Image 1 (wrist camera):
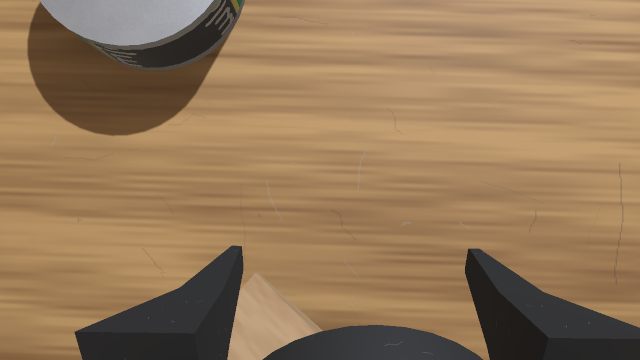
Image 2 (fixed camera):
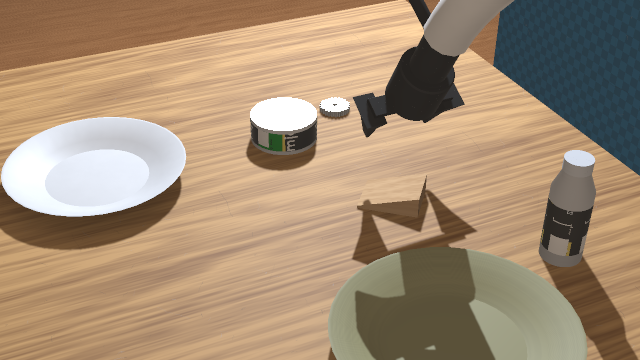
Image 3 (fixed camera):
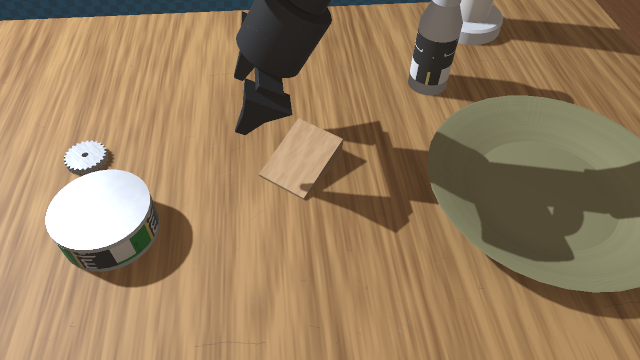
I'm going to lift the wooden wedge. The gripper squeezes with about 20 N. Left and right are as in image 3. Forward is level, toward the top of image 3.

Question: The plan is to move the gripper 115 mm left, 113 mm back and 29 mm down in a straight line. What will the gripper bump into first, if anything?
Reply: The can
